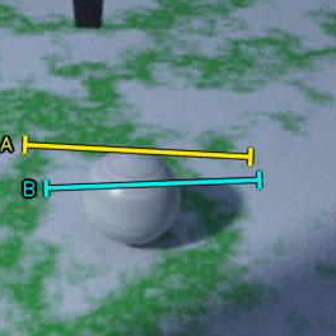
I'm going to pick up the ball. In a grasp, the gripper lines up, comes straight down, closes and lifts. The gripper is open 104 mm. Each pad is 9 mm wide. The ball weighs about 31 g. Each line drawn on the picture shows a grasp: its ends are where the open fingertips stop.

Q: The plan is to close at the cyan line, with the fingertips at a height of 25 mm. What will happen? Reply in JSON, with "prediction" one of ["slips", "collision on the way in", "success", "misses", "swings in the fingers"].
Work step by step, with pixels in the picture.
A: Open fingertips: (46, 188) and (259, 179)
Way in: clear.
The fingers overlap it by 21 mm from their tips.
Width at the pads: 44 mm
Once gripped, the pads press on it about 15° from head-on.
Weight: about 31 g
Center of mass: (131, 195), 6 mm horizontally from the middle of where it's gripped
The pads can hold that.
Answer: {"prediction": "success"}
